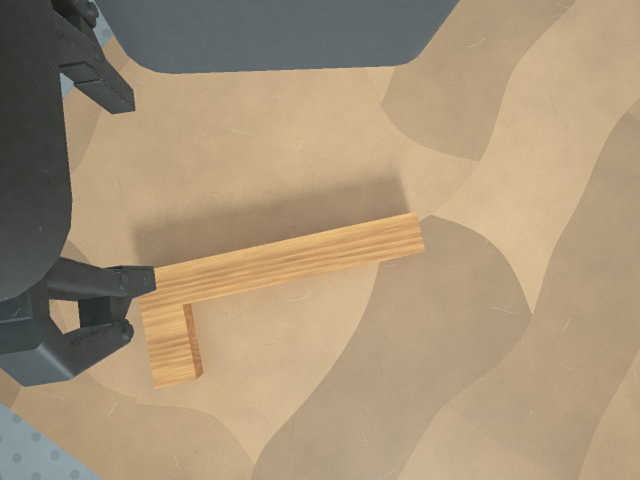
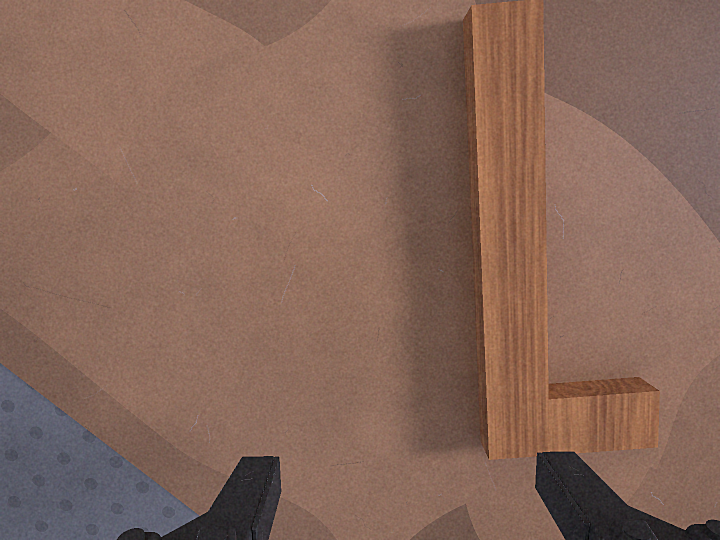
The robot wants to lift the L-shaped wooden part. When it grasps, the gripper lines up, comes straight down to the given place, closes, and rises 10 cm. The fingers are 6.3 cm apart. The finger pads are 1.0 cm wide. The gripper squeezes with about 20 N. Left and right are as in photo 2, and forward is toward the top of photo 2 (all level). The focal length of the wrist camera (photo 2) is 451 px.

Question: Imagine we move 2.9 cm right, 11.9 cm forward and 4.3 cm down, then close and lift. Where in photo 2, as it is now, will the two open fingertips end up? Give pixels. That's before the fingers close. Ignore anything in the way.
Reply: (392, 19) and (606, 14)

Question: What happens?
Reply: It's held firmly, and lifts cleanly.
